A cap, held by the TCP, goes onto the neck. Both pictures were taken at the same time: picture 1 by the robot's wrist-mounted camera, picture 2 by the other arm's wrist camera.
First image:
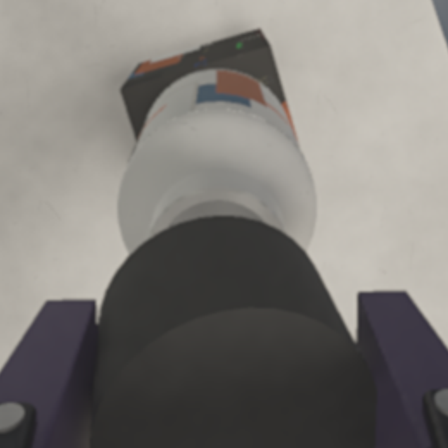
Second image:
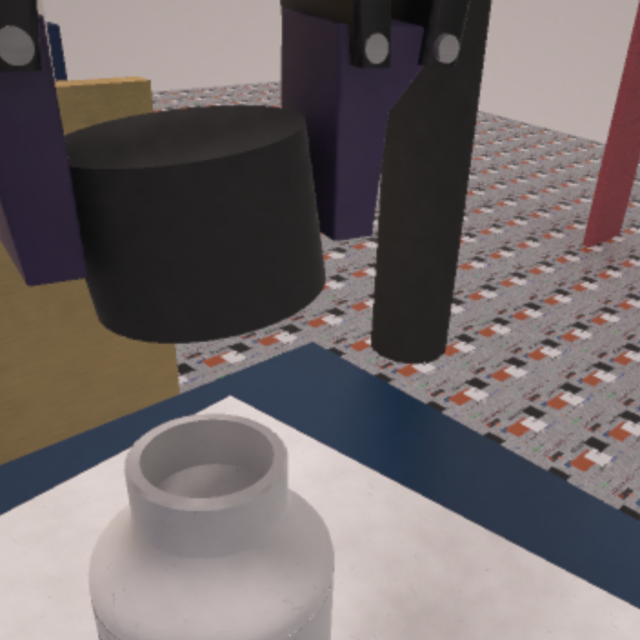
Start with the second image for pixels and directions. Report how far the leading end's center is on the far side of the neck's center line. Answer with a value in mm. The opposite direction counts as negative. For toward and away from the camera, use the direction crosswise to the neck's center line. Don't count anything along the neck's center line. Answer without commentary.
-8
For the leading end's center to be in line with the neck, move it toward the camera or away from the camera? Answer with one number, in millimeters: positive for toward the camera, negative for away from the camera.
-8
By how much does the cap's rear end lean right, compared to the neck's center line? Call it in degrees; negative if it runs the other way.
-9
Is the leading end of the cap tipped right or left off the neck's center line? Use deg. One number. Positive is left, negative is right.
-9
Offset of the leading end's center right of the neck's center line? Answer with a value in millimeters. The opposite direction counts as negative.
4
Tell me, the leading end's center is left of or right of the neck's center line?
Right
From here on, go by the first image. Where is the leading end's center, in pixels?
(214, 320)
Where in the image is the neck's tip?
(217, 256)
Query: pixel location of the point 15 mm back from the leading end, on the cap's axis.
(225, 373)
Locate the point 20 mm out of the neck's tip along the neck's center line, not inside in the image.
(217, 295)
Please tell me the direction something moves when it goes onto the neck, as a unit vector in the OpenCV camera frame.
[-0.03, -0.14, 0.99]
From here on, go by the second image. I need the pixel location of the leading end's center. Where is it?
(214, 290)
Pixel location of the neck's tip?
(208, 455)
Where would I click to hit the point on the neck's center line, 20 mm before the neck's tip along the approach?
(202, 384)
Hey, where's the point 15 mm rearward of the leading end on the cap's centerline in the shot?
(197, 215)
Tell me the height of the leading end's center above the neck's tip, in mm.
46 mm
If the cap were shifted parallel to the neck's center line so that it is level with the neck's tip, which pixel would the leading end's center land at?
(225, 475)
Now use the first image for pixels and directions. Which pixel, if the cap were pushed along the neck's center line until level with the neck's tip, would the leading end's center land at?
(215, 224)
